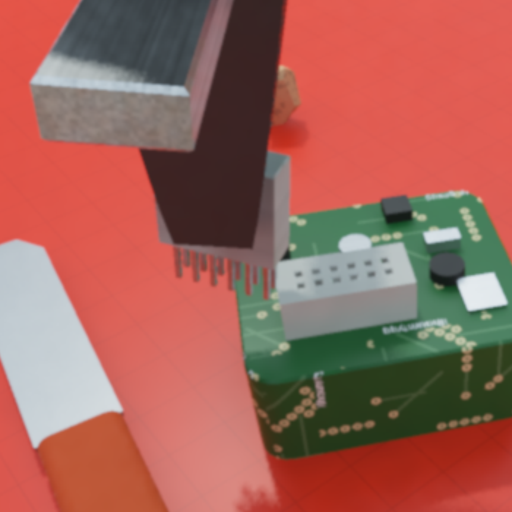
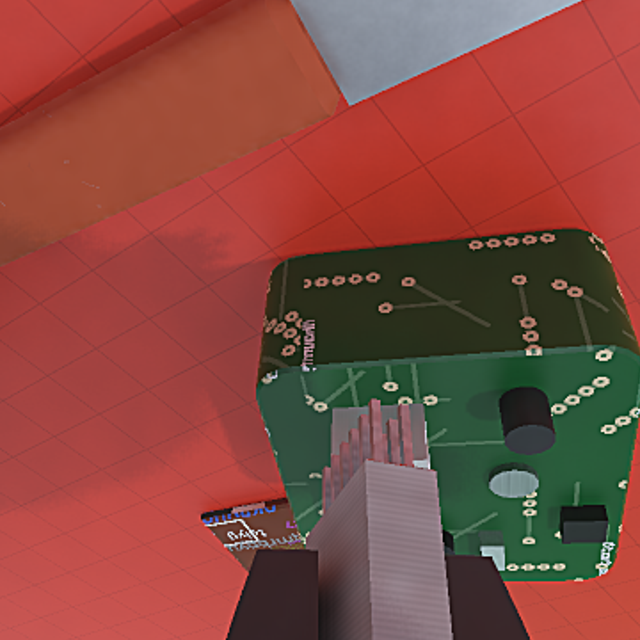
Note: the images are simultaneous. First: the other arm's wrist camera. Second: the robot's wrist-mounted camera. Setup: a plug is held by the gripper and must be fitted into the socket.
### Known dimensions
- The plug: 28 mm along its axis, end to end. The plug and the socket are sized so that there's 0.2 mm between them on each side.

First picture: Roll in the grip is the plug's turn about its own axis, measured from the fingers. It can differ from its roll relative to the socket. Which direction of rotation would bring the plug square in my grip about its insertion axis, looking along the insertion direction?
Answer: Counterclockwise
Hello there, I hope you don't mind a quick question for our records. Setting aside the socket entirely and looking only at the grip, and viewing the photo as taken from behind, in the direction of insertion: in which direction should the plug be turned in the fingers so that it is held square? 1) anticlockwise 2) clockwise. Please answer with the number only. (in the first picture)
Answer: 1
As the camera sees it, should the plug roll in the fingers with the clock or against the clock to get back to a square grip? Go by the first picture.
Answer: against the clock
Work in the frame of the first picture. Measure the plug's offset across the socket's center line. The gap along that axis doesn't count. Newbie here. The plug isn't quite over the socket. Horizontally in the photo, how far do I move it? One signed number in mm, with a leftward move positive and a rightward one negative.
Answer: -22.5 mm
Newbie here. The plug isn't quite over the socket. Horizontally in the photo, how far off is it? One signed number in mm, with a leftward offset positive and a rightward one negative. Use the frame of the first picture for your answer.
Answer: +22.5 mm
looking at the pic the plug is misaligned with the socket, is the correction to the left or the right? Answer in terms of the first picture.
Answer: to the right
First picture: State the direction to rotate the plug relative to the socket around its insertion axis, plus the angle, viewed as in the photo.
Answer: counterclockwise, 26°
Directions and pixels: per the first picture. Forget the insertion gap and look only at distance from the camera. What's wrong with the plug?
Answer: Too close to the camera.
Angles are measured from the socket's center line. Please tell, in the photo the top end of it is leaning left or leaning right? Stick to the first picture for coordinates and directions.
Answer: right
